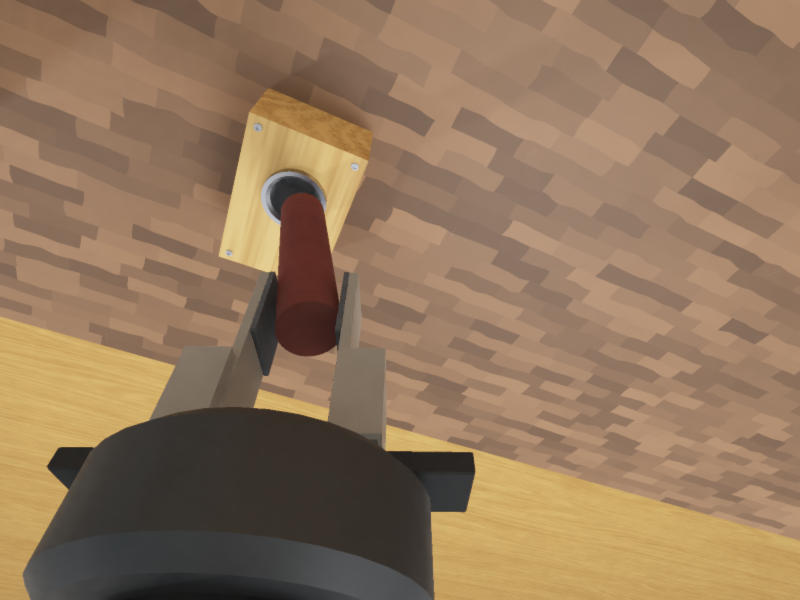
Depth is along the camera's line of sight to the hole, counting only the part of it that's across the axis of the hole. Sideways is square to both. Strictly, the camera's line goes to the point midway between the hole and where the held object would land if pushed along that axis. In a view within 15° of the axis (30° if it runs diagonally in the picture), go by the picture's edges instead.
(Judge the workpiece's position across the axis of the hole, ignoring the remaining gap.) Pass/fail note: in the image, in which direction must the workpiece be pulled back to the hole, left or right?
Left
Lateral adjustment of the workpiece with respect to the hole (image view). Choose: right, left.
Left
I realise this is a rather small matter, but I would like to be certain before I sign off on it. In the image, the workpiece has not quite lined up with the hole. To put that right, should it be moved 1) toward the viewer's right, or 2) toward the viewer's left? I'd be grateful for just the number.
2
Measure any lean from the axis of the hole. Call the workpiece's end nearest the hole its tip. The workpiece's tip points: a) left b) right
a
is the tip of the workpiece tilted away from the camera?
yes
